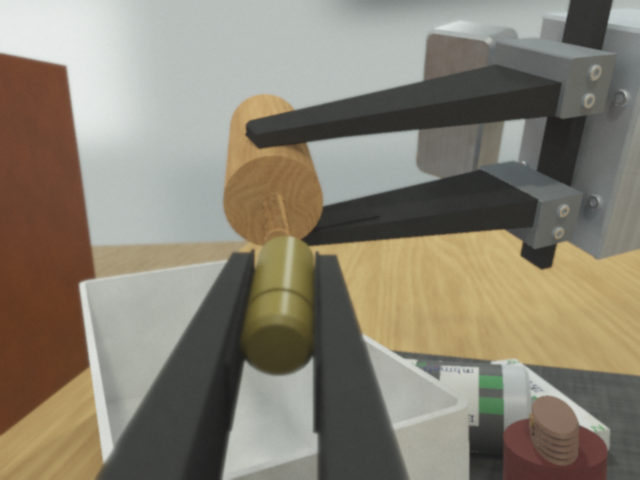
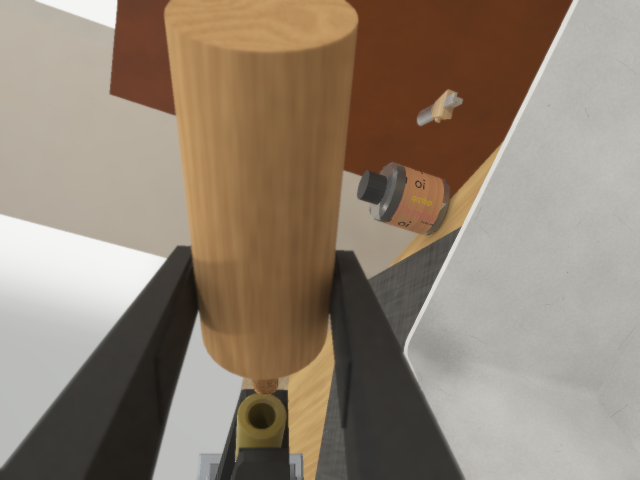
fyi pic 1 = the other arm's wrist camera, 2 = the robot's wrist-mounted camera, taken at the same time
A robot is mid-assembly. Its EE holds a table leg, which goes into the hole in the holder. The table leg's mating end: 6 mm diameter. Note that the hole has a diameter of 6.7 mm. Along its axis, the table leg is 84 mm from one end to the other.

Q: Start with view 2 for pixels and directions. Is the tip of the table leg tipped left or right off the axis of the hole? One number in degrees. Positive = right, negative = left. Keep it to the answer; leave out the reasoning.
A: 4
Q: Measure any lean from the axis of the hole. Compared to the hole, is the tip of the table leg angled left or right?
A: Right.
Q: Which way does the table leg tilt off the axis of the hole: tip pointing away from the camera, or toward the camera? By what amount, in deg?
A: Toward, 6°
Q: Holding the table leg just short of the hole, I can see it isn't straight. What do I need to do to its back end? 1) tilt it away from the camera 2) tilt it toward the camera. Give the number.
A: 2
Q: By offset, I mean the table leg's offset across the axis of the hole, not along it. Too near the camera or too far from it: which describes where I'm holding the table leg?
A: Too far from it.
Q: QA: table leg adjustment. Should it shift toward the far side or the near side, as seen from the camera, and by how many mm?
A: Near side, 2.3 mm
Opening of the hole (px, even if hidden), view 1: (286,261)
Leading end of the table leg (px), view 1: (277,241)
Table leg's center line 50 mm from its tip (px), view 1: (269,162)
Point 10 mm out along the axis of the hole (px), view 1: (288,241)
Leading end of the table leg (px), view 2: (265,384)
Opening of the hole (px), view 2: (262,414)
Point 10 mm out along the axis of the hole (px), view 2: (264,395)
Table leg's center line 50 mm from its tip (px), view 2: (264,214)
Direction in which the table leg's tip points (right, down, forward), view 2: [-0.06, 0.74, 0.67]
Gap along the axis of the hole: 10.5 mm
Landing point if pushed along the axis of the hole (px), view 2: (263,405)
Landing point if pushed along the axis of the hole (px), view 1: (274,262)
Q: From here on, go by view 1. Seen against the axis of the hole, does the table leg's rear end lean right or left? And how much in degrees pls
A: Left, 7°
